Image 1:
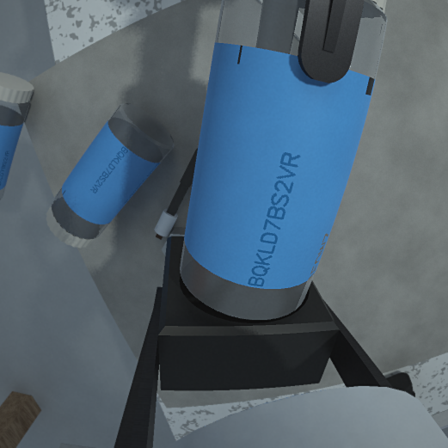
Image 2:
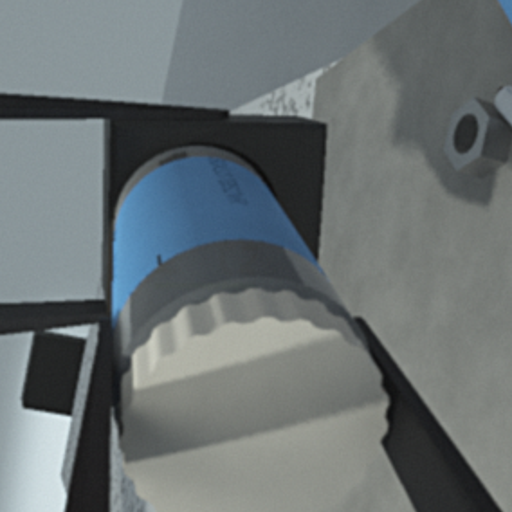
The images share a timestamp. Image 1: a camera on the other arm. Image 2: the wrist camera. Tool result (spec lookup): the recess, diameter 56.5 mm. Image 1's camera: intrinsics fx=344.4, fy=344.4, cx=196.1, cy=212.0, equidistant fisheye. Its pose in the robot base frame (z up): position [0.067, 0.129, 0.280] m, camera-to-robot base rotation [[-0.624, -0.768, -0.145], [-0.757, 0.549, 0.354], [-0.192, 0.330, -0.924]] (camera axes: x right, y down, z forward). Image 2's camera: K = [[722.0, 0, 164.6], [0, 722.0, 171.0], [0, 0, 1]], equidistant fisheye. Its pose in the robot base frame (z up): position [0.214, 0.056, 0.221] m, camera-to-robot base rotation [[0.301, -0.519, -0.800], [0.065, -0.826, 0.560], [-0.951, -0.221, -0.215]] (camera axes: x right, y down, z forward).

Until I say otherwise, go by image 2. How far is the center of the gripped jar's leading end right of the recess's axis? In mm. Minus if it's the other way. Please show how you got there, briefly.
Leading end at (194, 221), recess at (201, 224)
Gap along the axis ≈ 3.5 mm
Pushed straight in, it lands at (192, 219)
Its miss has a component of 9.0 px left
Scale that way ≈ 2.86 px/mm
Offset = 9.0 / 2.86 = 3.1 mm
Answer: -3.1
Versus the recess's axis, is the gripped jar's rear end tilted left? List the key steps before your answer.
Leading end at (194, 221)
50 mm back along its center line: (211, 282)
If it were straight, that would be at (227, 263)
The difference has a component of 15.0 px left
At about 3.58 px/mm, that's 15.0 / 3.58 = 4.2 mm
Its rear end leans asin(4.2 / 50) = 5° that way, so its leading end points right
Answer: yes
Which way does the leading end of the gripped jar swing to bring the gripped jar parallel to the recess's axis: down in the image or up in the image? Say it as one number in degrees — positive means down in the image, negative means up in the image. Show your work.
Leading end at (194, 221)
50 mm back along its center line: (211, 282)
If it were straight, that would be at (227, 263)
The difference has a component of 18.4 px down in the image
At about 3.49 px/mm, that's 18.4 / 3.49 = 5.3 mm
Its rear end leans asin(5.3 / 50) = 6° that way, so its leading end points up in the image
Answer: 6
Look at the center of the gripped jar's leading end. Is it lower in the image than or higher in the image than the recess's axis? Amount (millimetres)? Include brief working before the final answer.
Leading end at (194, 221), recess at (201, 224)
Gap along the axis ≈ 3.5 mm
Pushed straight in, it lands at (192, 219)
Its miss has a component of 4.9 px up in the image
Scale that way ≈ 2.83 px/mm
Offset = 4.9 / 2.83 = 1.7 mm
Answer: higher, 1.7 mm
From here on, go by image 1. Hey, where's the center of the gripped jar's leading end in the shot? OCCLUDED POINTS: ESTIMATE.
(243, 278)
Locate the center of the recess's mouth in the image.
(244, 280)
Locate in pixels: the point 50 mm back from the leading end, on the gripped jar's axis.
(272, 165)
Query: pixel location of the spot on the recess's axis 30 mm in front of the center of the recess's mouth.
(252, 216)
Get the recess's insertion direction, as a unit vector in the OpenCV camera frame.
[-0.04, 0.92, 0.38]
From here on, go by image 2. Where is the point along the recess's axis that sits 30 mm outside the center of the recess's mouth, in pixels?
(220, 246)
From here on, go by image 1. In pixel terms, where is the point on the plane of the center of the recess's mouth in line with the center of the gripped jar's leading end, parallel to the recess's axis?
(242, 285)
